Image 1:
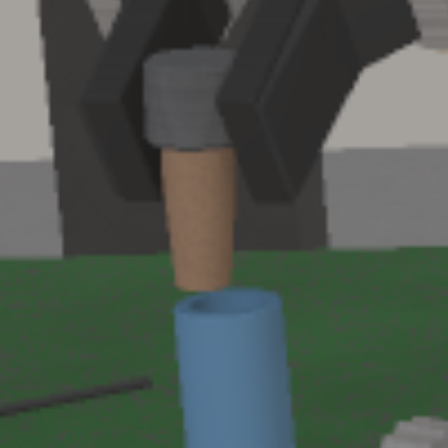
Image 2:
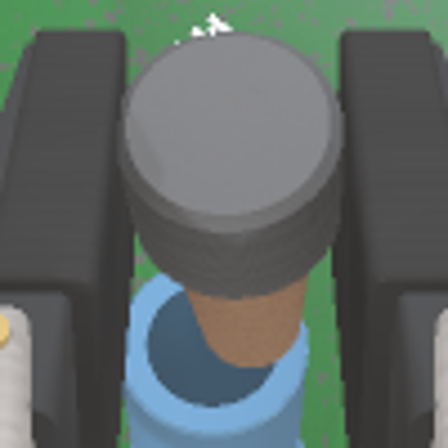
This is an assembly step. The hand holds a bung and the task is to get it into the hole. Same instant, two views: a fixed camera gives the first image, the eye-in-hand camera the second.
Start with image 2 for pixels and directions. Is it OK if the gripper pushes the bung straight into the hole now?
No. Swing the bung's tail end 3° right, pivoting on its tip. Shift the bung 3.8 mm left and 0.9 mm toward the camera. Then slide it straight in.
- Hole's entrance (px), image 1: (227, 302)
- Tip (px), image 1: (203, 283)
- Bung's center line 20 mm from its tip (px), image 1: (199, 170)
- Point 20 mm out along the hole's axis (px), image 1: (217, 189)
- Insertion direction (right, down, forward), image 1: [0.09, 0.97, 0.22]
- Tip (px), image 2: (251, 321)
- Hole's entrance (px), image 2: (212, 343)
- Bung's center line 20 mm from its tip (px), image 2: (240, 232)
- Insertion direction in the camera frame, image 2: [0.00, 0.50, 0.87]
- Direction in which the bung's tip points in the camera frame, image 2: [0.05, 0.50, 0.87]
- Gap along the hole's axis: 3.5 mm
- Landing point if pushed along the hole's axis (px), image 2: (251, 335)
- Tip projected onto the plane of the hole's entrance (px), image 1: (205, 303)

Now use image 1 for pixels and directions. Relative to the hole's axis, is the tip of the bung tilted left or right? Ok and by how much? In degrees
3° left

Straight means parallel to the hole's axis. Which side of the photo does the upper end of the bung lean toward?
The right.
